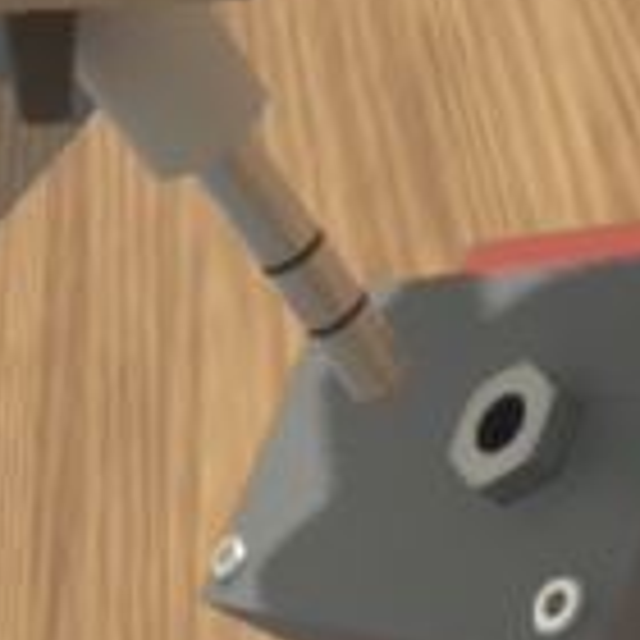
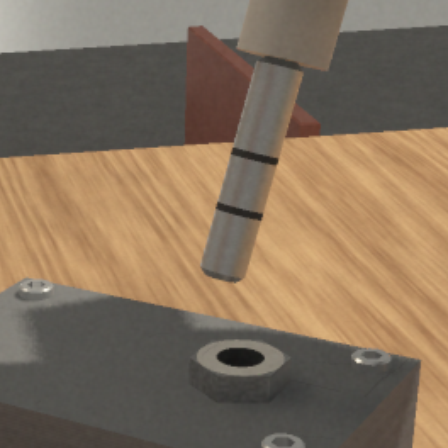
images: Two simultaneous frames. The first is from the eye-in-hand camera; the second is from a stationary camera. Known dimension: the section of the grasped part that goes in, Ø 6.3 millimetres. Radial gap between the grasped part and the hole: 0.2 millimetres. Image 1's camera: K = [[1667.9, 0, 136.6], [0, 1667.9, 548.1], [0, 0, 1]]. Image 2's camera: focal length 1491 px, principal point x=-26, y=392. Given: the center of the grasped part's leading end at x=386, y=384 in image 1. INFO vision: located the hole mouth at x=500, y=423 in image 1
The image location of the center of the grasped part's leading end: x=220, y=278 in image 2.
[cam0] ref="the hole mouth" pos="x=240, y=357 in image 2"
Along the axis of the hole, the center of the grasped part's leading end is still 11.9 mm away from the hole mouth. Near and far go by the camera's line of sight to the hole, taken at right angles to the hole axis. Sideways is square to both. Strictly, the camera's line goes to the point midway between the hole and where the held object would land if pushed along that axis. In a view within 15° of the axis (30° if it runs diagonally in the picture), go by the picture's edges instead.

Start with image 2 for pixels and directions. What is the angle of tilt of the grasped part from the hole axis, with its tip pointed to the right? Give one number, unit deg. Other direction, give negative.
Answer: -13

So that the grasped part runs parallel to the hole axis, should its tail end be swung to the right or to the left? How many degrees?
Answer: Left, 13 degrees

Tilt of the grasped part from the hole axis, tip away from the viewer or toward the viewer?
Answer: Toward

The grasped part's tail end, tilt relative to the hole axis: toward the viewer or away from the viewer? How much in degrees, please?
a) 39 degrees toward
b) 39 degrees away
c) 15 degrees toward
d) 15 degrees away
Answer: d

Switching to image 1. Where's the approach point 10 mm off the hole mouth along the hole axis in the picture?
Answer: x=425, y=377

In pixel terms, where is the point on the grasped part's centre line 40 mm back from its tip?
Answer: x=142, y=38

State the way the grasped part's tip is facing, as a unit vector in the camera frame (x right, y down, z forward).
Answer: [0.57, 0.67, 0.47]

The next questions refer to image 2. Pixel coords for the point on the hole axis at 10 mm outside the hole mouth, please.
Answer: x=243, y=291

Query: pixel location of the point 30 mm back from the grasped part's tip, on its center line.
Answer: x=281, y=59

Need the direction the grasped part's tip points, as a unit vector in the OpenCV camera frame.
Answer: [-0.23, 0.95, 0.22]

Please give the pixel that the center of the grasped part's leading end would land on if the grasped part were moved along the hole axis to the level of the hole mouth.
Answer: x=217, y=357

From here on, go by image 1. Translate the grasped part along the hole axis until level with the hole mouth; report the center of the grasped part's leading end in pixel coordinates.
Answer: x=476, y=439
